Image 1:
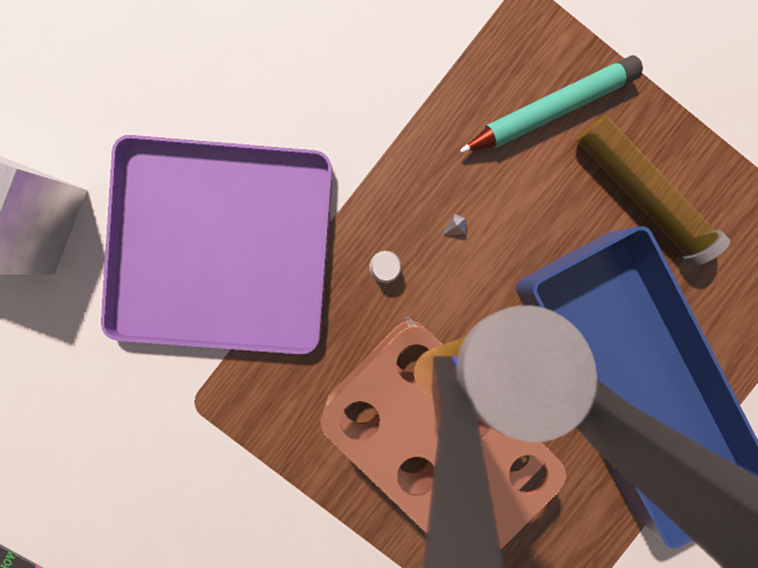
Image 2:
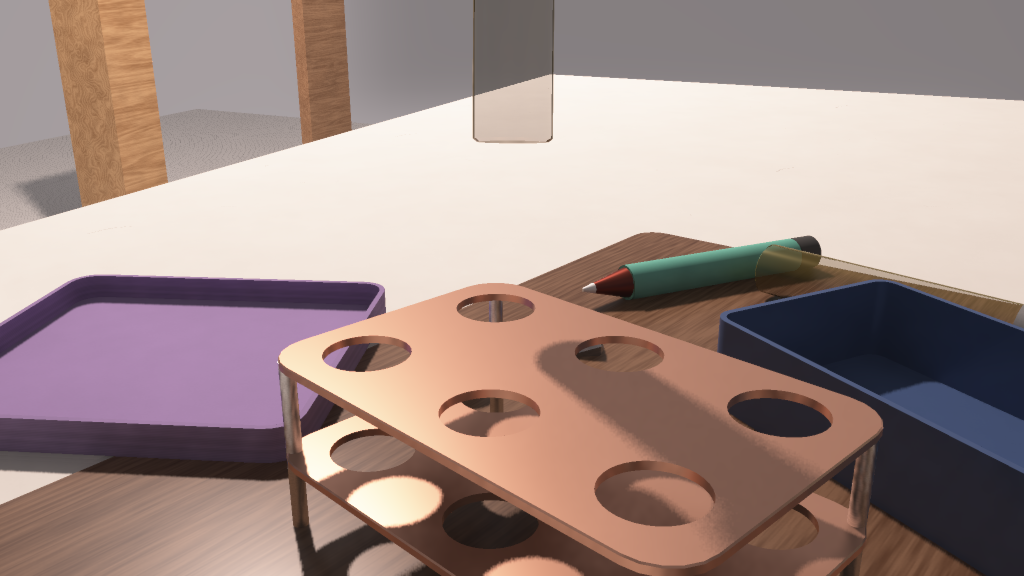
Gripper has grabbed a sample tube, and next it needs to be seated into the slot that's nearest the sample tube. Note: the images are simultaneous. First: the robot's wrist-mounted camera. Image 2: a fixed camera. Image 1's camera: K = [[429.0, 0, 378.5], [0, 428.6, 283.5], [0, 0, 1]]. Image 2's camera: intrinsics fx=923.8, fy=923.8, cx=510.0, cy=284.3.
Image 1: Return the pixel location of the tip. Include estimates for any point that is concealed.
[438, 373]

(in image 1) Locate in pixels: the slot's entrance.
[416, 364]

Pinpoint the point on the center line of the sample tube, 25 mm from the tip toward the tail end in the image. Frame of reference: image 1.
[446, 373]

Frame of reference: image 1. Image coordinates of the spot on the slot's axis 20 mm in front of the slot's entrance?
[419, 371]

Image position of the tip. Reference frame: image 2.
[512, 142]

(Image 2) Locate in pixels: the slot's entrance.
[495, 307]

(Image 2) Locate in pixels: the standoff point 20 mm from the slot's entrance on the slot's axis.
[495, 250]

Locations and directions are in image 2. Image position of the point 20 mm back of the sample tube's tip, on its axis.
[513, 78]

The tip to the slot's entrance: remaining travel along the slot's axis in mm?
54.1 mm

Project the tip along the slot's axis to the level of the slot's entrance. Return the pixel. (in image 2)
[512, 300]

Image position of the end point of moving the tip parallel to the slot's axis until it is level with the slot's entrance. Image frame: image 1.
[424, 354]

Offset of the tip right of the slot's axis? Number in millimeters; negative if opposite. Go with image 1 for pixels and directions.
5.6

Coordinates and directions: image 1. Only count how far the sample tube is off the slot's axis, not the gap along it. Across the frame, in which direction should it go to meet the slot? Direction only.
left

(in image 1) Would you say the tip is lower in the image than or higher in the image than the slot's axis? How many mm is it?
6.4 mm higher

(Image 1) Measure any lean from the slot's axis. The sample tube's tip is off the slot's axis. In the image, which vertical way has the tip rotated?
Down

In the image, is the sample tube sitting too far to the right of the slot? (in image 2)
Yes

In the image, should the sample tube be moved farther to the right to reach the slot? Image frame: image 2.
No
